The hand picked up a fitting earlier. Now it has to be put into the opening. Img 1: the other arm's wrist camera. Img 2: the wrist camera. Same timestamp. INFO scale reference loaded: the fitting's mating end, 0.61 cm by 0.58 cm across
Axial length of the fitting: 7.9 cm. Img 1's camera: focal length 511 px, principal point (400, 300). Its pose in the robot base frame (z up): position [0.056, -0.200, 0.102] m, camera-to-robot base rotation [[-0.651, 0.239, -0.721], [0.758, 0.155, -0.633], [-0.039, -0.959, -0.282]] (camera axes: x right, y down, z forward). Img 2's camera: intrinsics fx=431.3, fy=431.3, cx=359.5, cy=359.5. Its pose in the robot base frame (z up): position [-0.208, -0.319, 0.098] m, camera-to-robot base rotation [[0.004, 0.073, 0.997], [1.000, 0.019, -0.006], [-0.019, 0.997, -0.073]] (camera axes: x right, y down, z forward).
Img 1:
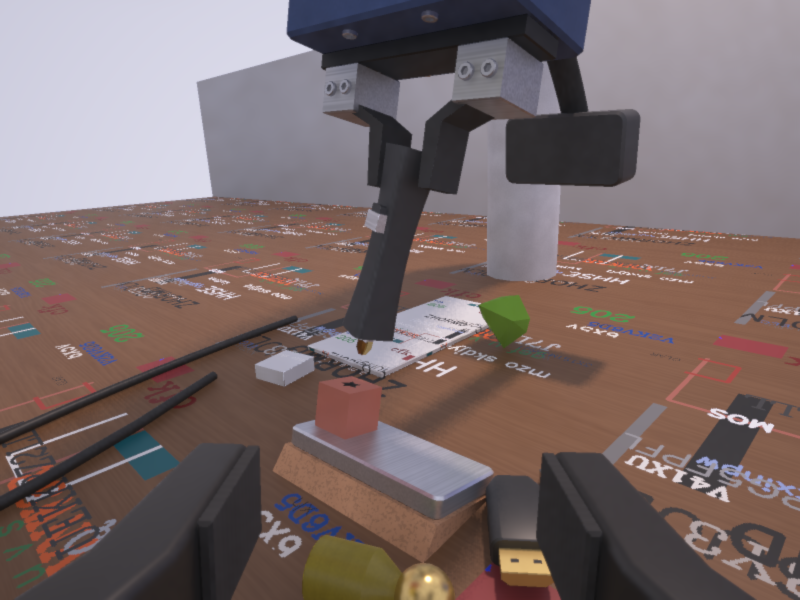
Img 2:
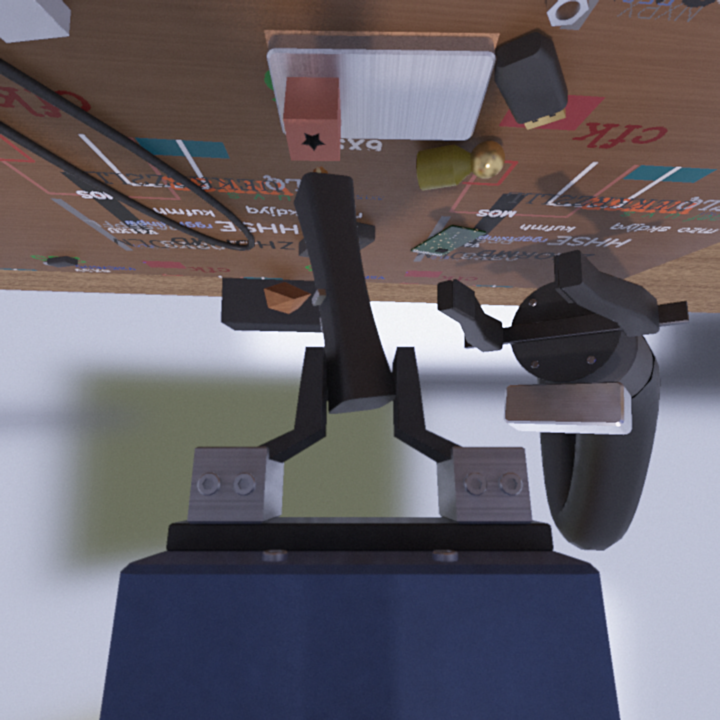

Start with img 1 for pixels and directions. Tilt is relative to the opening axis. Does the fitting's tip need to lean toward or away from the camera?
It needs to lean toward the camera.
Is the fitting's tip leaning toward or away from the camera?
It's leaning away from the camera.
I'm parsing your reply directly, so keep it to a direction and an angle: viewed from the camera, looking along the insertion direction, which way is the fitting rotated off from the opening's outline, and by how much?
clockwise 21°
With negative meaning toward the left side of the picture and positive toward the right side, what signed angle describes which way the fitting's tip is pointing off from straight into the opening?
-8°
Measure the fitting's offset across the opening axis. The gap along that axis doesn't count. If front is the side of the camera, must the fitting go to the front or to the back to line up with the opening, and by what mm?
To the back, 0.6 mm.
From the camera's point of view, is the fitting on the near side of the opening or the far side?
The near side.
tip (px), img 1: (361, 354)
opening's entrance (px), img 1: (350, 384)
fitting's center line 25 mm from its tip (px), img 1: (377, 294)
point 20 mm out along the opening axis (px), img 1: (355, 334)
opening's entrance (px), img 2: (312, 141)
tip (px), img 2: (318, 168)
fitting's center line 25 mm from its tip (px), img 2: (330, 234)
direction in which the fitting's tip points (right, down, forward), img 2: [-0.18, -0.94, 0.28]
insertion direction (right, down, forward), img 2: [0.02, -0.95, 0.30]
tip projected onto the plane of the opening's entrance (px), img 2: (320, 137)
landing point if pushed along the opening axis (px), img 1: (358, 385)
